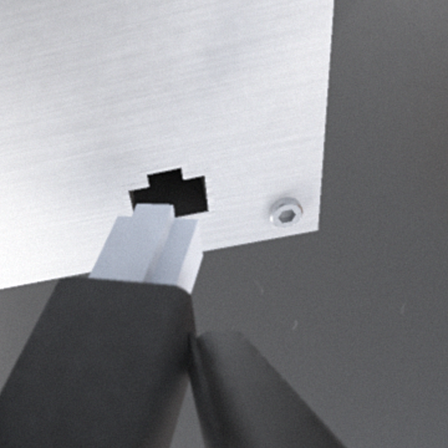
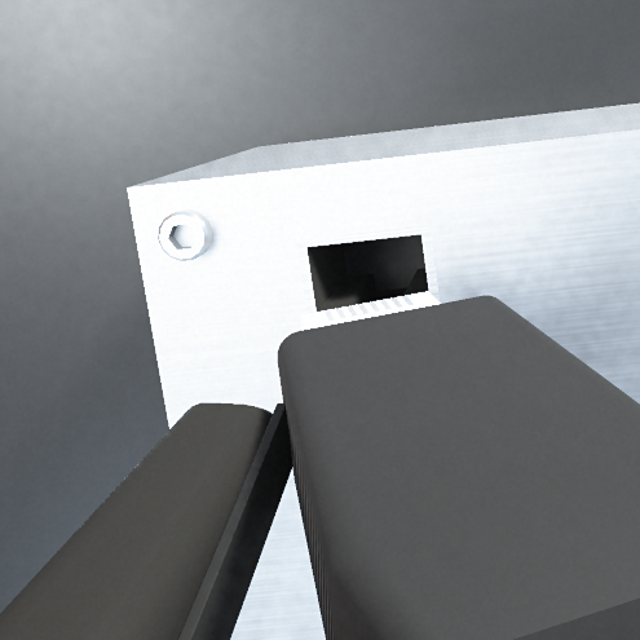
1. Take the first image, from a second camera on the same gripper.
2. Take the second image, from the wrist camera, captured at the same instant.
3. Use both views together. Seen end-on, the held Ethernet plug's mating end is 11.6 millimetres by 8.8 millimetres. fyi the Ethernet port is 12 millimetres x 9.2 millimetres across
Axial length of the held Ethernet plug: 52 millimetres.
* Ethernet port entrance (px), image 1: [169, 201]
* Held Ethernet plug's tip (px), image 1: [160, 234]
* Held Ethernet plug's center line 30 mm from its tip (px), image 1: [90, 411]
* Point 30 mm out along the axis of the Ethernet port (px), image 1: [192, 345]
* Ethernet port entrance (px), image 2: [368, 273]
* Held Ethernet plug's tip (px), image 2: [369, 337]
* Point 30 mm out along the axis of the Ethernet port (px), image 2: [287, 378]
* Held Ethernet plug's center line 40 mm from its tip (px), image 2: [507, 562]
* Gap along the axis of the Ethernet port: 11.8 mm
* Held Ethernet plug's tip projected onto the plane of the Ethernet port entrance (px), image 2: [390, 301]
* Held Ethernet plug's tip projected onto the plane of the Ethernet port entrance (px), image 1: [154, 186]
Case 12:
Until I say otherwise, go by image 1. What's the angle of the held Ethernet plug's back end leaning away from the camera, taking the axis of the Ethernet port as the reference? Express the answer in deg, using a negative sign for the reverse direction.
0
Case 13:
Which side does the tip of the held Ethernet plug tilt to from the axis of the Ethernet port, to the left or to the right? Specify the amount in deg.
Right, 20°
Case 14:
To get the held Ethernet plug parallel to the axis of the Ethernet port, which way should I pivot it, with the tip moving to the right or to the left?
Left
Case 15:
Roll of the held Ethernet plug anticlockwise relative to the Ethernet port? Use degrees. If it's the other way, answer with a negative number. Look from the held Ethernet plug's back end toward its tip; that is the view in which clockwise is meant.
-1
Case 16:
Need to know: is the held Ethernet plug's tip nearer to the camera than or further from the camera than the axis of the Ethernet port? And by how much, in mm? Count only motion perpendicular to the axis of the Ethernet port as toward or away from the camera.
Nearer, 3.2 mm
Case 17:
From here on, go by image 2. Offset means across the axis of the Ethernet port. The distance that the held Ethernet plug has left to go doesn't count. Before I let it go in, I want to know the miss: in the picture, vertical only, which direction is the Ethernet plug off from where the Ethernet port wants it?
Down
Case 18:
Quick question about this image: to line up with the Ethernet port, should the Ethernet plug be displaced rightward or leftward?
It should be displaced leftward.
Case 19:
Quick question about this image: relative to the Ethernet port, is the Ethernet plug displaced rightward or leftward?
It's displaced rightward.
